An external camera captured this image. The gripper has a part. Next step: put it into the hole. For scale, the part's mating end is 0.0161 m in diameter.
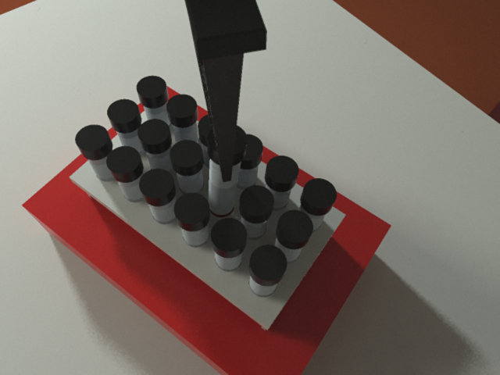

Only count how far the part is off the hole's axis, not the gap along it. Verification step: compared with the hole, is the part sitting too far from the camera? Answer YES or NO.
NO
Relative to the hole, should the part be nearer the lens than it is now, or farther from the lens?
Farther
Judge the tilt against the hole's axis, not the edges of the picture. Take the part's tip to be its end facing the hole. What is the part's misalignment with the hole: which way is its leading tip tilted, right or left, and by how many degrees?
Left, 4 degrees
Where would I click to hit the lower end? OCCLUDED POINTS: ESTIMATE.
[221, 204]
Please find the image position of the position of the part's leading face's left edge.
[209, 204]
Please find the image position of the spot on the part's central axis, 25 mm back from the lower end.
[223, 183]
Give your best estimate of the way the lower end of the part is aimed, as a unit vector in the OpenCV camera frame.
[-0.11, 0.50, 0.86]
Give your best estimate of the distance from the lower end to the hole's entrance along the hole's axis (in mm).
9.4 mm
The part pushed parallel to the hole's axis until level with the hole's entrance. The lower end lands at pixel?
[221, 210]
